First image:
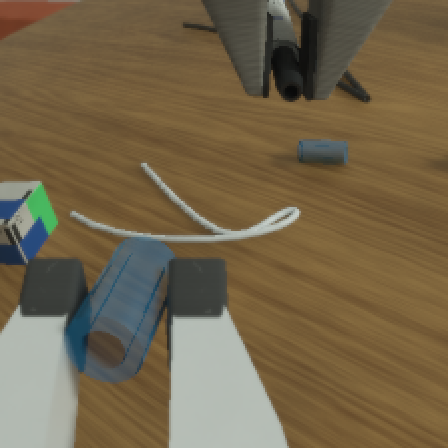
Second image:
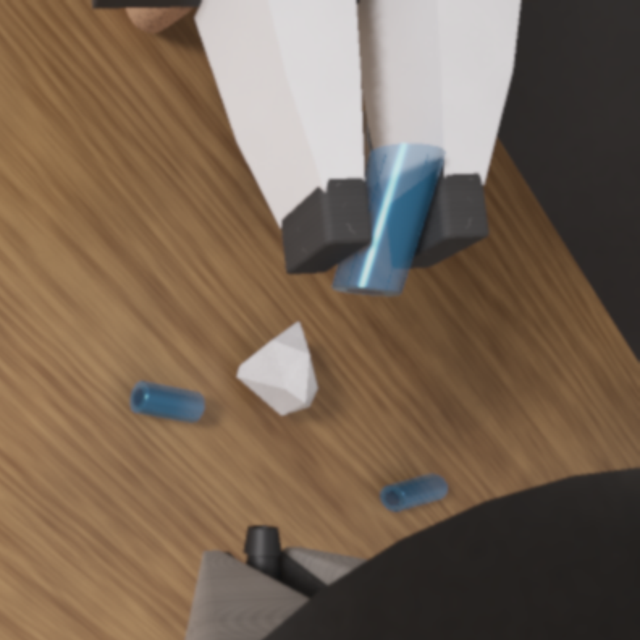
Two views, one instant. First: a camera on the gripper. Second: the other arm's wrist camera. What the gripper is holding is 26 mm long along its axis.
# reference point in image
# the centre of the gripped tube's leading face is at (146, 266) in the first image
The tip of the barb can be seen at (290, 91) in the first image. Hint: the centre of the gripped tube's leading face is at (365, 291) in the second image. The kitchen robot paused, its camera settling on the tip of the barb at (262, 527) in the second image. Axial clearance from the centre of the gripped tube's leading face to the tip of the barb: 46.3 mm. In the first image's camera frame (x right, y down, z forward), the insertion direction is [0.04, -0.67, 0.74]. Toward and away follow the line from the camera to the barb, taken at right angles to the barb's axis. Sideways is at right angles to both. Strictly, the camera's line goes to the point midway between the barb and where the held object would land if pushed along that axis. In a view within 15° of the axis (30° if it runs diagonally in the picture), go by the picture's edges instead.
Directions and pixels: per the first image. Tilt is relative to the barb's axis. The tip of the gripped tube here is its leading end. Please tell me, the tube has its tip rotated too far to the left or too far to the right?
Too far to the right.
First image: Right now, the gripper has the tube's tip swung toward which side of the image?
Right
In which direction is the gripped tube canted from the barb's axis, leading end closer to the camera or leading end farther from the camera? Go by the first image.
farther
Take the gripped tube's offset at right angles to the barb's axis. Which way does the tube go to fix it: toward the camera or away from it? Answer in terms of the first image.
Toward the camera, 12.6 mm.
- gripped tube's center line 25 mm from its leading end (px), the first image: (105, 346)
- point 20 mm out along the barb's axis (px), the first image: (300, 133)
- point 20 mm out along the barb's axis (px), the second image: (263, 420)
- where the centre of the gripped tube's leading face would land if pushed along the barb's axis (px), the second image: (360, 511)
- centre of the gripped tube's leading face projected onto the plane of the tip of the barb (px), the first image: (164, 139)
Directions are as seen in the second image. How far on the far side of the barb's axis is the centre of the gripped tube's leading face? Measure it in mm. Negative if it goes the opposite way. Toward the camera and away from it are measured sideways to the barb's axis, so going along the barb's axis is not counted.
28.0
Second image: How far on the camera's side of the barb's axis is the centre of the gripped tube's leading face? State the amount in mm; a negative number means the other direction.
-28.0
